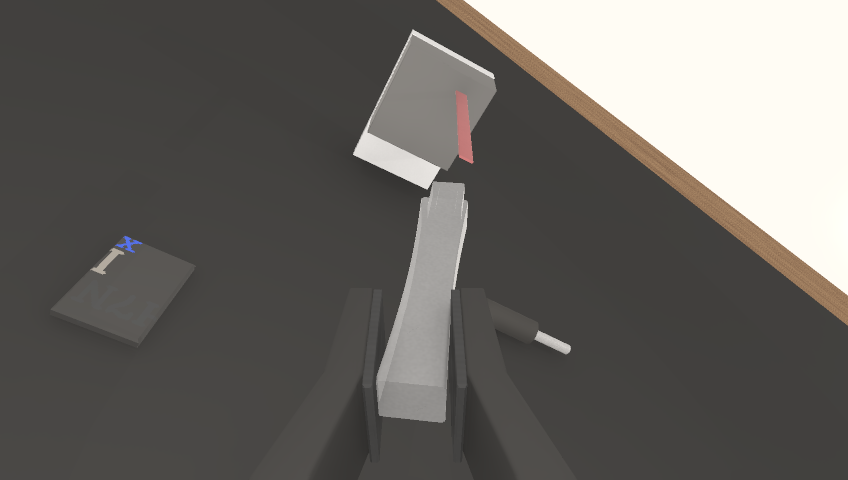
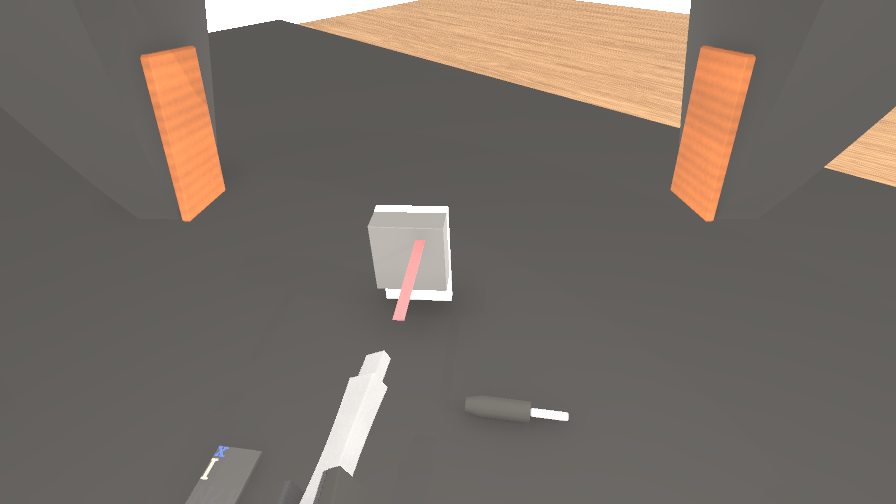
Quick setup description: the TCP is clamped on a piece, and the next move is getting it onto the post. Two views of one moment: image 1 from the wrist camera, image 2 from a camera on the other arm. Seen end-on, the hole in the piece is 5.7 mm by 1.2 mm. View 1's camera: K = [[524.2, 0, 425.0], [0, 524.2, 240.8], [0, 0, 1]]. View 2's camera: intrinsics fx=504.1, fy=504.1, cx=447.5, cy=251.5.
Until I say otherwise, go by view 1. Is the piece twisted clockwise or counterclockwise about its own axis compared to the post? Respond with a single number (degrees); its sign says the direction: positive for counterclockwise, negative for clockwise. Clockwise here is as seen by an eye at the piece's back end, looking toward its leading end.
27.5
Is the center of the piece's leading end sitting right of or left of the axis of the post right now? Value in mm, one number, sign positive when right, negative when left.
-6
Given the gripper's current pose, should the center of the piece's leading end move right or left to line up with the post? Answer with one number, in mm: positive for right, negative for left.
6
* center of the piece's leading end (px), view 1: [448, 189]
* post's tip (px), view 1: [466, 159]
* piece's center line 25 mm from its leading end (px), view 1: [440, 236]
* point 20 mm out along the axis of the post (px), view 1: [468, 189]
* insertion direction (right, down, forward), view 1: [0.03, -0.58, 0.81]
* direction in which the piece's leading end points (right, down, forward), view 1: [0.13, -0.58, 0.81]
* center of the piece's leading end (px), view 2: [378, 356]
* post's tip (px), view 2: [398, 319]
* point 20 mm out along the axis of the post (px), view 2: [389, 353]
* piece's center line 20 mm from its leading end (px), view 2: [363, 396]
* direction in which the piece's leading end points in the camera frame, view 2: [0.19, -0.62, 0.76]
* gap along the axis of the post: 19 mm
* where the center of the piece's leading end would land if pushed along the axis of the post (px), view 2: [388, 324]
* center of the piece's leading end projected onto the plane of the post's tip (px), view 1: [448, 160]
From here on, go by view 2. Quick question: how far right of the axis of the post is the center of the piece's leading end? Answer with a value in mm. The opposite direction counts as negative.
-4
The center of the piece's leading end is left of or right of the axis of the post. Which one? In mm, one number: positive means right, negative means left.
-4
